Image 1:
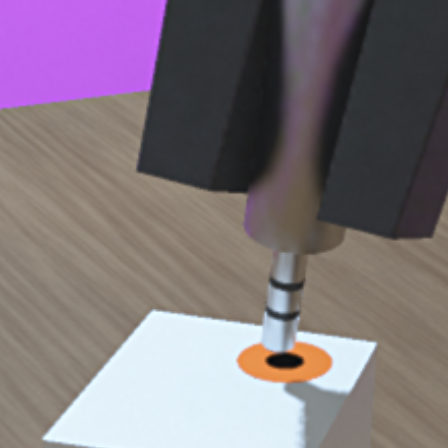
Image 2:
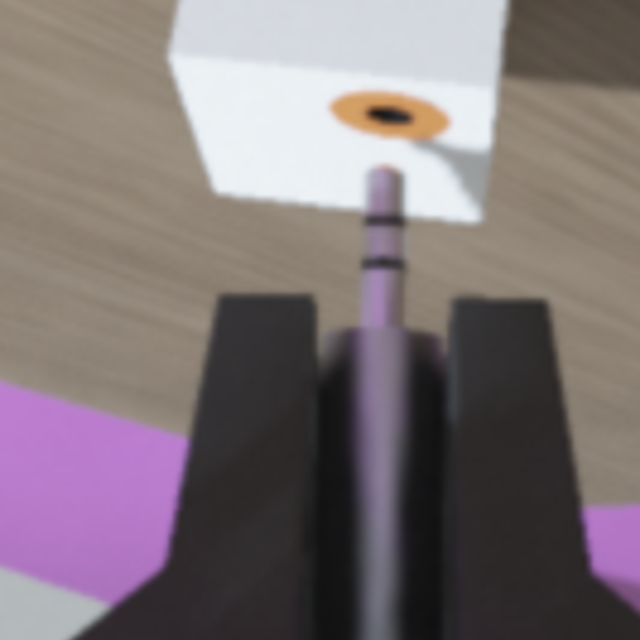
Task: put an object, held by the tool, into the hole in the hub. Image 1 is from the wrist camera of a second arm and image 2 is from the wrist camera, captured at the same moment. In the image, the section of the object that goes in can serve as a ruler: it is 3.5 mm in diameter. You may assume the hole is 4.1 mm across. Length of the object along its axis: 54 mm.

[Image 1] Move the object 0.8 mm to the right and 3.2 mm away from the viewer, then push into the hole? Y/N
No. Swing the object's rear end 5 deg to the left and 7 deg away from the viewer, pivoting on its tip. Then make that move, and push it straight in.
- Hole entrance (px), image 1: (285, 361)
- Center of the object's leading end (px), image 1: (277, 346)
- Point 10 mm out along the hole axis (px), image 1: (289, 274)
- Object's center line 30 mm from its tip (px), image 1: (315, 85)
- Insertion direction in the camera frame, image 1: [-0.11, 0.93, 0.35]
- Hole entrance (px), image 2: (389, 115)
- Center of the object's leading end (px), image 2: (385, 168)
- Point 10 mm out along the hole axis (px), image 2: (373, 232)
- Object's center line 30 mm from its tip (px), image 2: (379, 540)
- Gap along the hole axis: 3.3 mm
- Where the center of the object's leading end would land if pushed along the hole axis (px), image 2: (390, 131)
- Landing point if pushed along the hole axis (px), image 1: (276, 375)
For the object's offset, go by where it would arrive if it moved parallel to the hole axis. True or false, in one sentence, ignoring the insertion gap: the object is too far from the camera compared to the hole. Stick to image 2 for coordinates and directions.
True, it is too far from the camera.
